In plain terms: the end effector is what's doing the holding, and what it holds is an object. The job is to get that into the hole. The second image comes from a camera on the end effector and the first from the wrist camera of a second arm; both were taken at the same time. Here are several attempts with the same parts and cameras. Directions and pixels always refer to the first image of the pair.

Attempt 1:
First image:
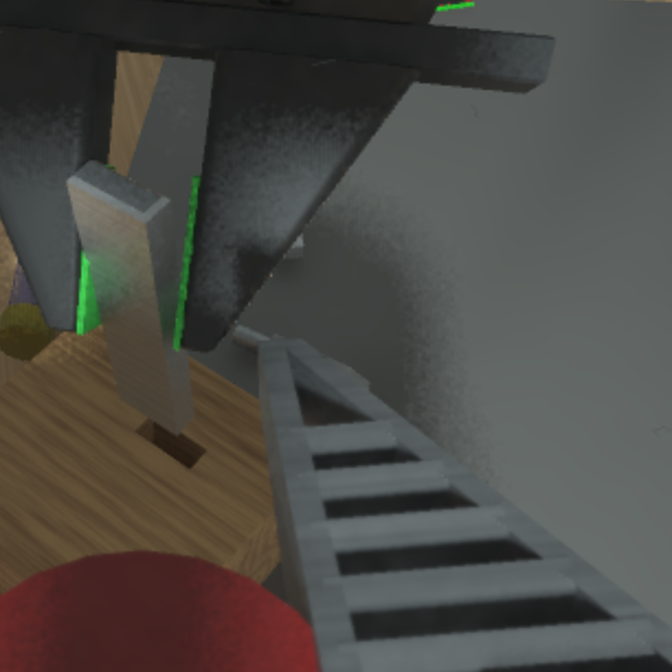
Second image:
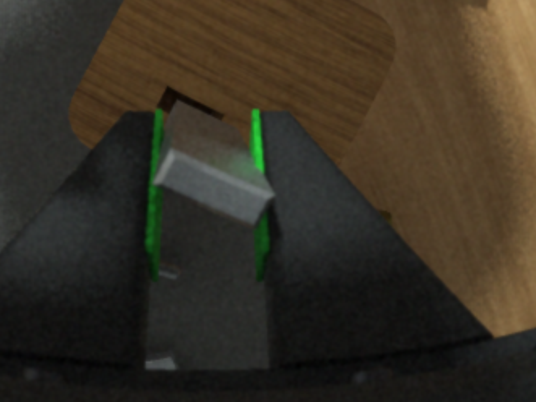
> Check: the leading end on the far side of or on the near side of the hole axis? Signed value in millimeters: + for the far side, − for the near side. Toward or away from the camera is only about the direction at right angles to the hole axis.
2

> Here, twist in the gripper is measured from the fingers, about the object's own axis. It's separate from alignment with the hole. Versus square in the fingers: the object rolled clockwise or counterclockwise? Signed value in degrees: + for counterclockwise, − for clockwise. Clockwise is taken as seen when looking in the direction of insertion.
-26

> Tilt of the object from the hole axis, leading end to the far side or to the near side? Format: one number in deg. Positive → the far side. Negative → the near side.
3

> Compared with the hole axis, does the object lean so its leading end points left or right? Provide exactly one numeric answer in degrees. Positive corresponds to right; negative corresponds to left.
2

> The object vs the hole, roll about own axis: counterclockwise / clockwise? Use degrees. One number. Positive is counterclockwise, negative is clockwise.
1
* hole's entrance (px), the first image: (170, 440)
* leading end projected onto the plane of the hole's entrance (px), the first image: (159, 432)

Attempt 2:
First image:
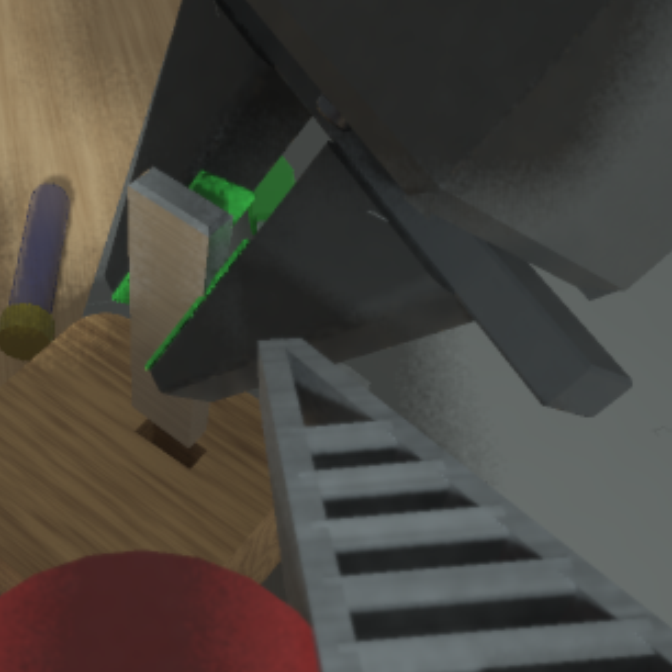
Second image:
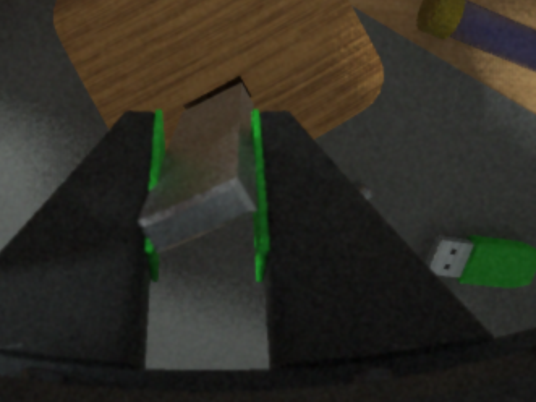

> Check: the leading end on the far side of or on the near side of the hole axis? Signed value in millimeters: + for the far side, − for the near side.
0

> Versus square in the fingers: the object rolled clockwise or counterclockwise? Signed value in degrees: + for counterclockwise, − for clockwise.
29

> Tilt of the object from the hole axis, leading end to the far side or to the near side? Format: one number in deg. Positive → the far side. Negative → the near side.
3

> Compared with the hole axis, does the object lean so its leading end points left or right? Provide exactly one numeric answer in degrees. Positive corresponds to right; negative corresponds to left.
-4

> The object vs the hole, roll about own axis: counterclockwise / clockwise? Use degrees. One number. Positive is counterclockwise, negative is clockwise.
0
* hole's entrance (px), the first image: (170, 440)
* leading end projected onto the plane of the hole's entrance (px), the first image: (170, 441)

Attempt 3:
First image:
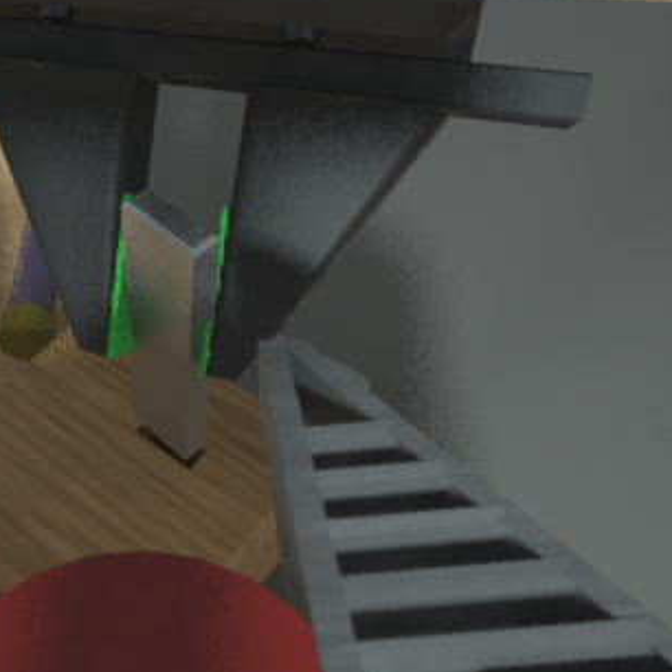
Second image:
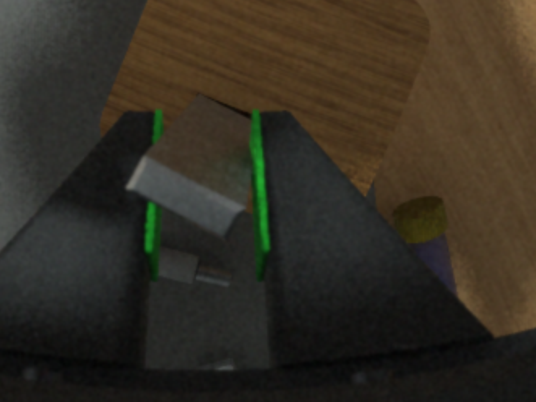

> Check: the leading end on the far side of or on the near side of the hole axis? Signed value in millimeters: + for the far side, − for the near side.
0

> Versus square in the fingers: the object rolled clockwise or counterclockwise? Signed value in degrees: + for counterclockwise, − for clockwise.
-27

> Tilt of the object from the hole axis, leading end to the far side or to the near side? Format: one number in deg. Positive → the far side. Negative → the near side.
2

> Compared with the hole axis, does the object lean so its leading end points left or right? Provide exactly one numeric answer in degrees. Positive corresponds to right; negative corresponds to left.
-3

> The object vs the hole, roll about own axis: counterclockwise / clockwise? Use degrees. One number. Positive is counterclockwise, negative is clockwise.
-5
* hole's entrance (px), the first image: (170, 440)
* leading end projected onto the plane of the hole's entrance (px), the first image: (170, 441)

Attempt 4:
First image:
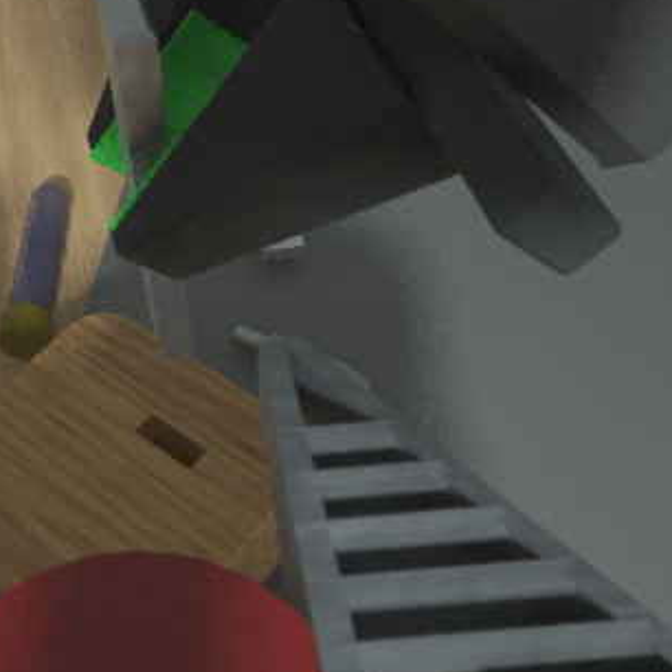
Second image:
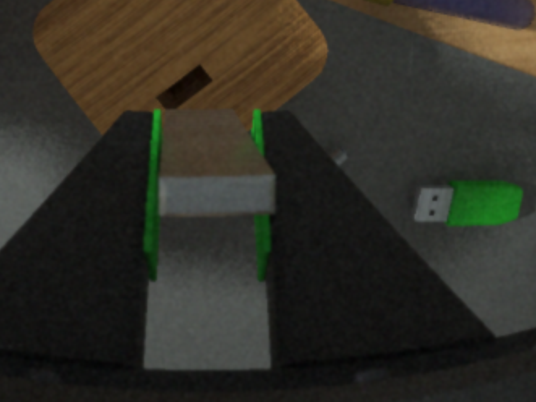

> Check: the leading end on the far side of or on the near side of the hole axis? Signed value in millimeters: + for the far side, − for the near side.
5

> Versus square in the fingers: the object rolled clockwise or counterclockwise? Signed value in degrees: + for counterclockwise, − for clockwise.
0

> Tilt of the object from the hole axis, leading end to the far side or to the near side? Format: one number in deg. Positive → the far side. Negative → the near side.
-3

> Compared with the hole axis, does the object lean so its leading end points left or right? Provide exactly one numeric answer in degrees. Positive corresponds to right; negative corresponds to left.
3

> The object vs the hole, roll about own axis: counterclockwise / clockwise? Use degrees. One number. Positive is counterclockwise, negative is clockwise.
-38
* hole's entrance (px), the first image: (170, 440)
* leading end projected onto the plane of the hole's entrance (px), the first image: (177, 421)
